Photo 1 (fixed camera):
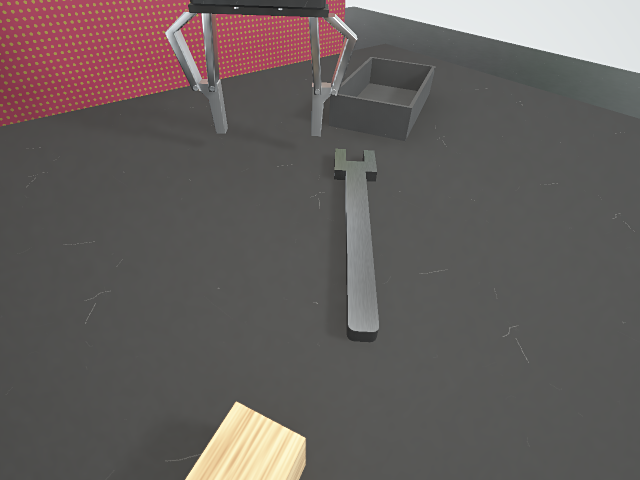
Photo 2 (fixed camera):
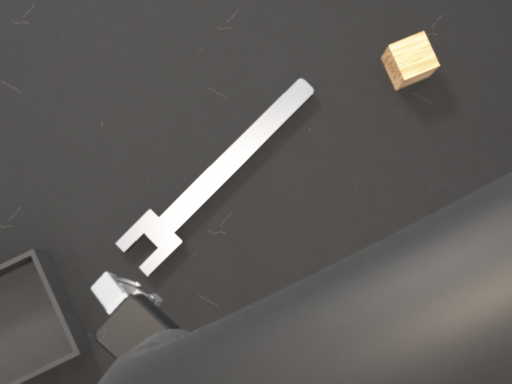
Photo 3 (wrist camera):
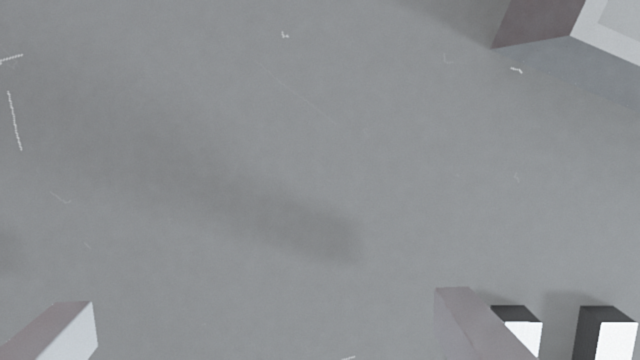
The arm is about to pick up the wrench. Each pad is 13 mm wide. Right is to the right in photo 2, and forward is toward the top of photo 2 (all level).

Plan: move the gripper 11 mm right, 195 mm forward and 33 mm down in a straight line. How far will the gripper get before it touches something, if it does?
About 64 mm
